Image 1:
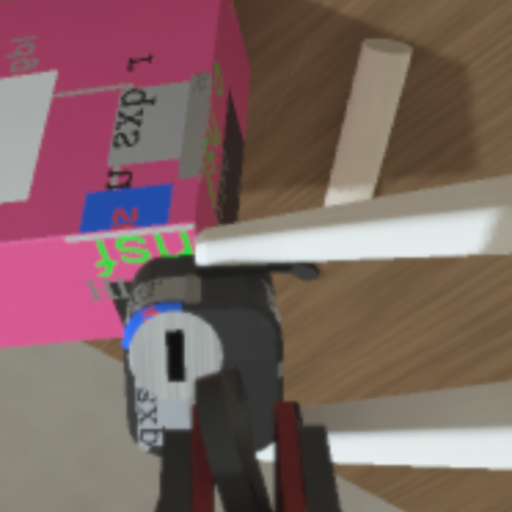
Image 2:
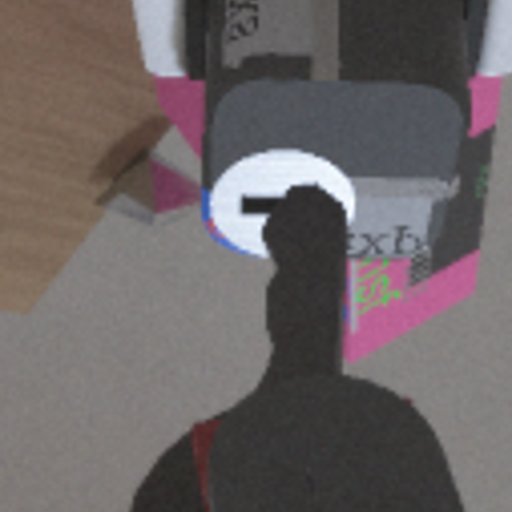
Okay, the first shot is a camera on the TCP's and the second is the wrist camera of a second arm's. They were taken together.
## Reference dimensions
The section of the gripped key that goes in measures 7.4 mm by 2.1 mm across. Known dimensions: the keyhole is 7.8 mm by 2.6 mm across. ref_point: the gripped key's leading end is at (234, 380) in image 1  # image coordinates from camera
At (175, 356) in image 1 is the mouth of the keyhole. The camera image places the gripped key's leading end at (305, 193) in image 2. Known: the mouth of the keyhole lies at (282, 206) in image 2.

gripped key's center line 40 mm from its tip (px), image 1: (241, 494)
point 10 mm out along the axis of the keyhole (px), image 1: (174, 381)
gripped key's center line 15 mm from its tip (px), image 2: (296, 327)
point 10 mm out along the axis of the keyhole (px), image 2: (282, 287)
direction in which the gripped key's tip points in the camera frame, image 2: [0.08, -0.86, 0.51]
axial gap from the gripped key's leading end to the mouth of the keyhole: 6.8 mm
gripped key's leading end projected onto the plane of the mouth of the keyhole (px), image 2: (305, 137)
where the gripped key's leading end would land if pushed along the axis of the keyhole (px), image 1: (233, 363)
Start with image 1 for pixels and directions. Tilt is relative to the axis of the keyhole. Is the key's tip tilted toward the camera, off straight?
No.
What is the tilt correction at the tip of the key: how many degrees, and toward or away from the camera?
3° toward the camera
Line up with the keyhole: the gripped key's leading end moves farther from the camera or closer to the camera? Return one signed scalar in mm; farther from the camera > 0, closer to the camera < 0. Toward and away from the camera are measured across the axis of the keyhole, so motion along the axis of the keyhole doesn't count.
-1.3
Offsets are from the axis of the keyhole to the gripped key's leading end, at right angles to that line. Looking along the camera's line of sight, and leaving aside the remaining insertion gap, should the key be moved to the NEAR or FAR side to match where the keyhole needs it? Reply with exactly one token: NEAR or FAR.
NEAR
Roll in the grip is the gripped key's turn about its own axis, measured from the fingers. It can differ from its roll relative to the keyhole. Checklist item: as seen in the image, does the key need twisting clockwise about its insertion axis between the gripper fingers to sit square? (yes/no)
Yes
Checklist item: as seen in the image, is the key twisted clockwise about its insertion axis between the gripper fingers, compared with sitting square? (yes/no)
No
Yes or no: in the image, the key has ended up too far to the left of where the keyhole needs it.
No
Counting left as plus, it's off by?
-8.2 mm
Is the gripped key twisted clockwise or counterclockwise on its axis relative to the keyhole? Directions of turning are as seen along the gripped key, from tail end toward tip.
counterclockwise
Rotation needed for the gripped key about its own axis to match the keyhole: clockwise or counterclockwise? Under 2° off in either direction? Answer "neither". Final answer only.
clockwise
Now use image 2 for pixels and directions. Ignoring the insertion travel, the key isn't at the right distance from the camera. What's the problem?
It's too close to the camera.
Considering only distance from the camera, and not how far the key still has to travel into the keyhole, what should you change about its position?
Move it farther from the camera
